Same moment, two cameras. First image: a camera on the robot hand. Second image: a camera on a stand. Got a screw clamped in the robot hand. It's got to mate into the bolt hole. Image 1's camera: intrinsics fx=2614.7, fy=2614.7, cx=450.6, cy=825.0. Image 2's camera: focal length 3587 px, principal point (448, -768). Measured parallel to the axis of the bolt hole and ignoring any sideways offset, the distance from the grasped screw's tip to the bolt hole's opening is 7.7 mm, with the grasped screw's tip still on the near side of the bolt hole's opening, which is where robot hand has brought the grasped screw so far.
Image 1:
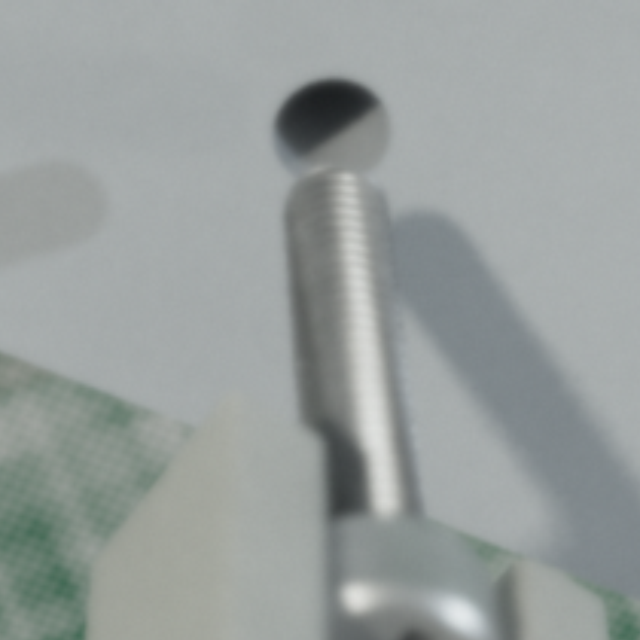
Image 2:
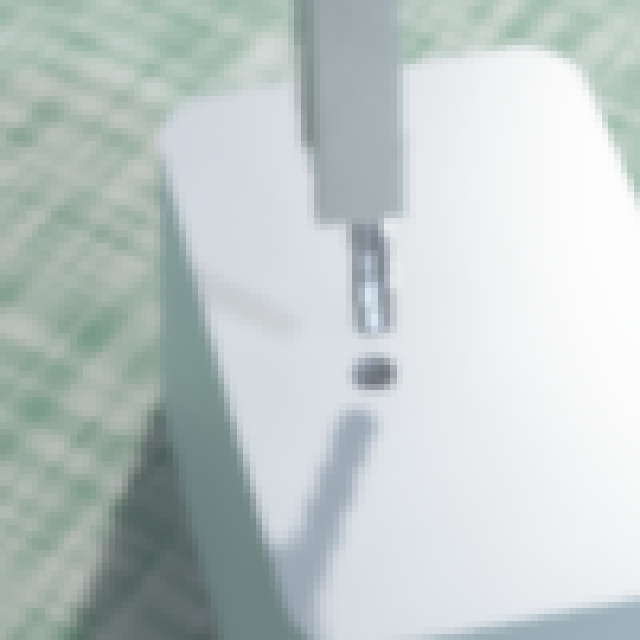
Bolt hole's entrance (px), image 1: (331, 133)
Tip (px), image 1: (335, 207)
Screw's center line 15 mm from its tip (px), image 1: (353, 398)
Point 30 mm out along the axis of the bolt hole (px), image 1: (404, 491)
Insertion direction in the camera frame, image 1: [-0.13, -0.68, 0.72]
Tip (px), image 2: (374, 323)
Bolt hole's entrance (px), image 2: (374, 373)
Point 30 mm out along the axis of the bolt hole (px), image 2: (380, 193)
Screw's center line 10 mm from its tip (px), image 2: (371, 263)
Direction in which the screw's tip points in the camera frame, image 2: [0.03, 0.87, 0.49]
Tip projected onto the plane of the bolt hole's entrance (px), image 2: (372, 369)
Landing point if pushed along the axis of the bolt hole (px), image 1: (319, 127)
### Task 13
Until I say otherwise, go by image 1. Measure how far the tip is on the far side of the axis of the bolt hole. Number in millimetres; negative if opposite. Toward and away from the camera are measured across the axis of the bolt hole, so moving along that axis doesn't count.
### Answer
-0.5
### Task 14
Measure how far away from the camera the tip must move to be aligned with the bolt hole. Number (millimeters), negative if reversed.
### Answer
0.5
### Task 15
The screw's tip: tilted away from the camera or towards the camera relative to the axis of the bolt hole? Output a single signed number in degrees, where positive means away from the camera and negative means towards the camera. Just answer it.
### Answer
-2
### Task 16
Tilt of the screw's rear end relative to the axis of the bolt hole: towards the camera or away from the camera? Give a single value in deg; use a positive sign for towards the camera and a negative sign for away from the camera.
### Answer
-2
